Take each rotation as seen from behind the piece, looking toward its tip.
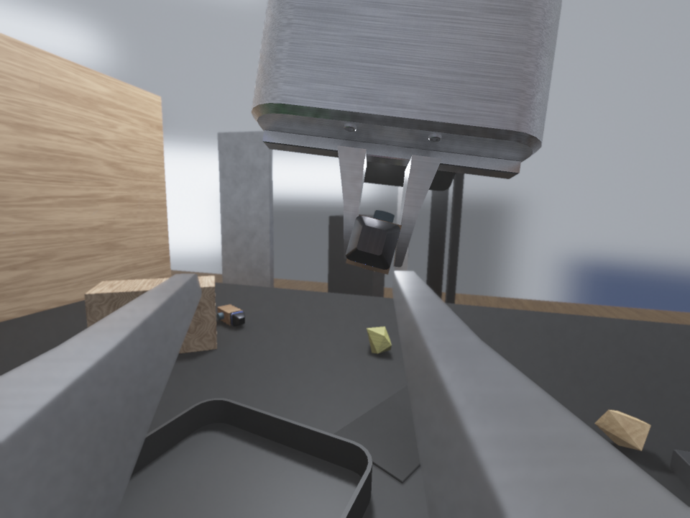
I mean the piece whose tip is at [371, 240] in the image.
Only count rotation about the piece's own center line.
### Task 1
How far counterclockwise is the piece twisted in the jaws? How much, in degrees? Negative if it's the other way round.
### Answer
7
